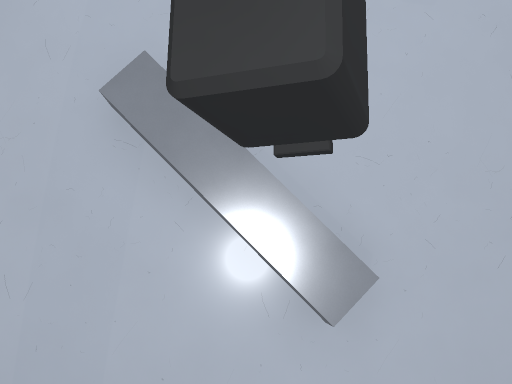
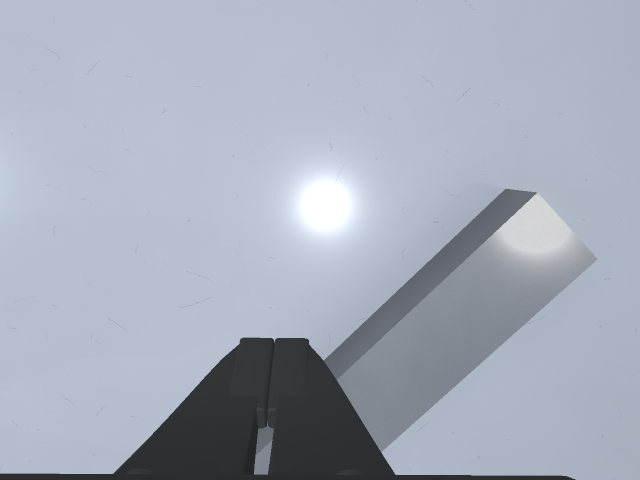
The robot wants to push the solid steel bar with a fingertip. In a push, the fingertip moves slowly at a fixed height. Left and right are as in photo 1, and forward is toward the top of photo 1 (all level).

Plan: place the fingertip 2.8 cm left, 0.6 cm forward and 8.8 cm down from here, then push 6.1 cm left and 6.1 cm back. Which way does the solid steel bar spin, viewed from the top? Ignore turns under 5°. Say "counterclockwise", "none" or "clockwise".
counterclockwise
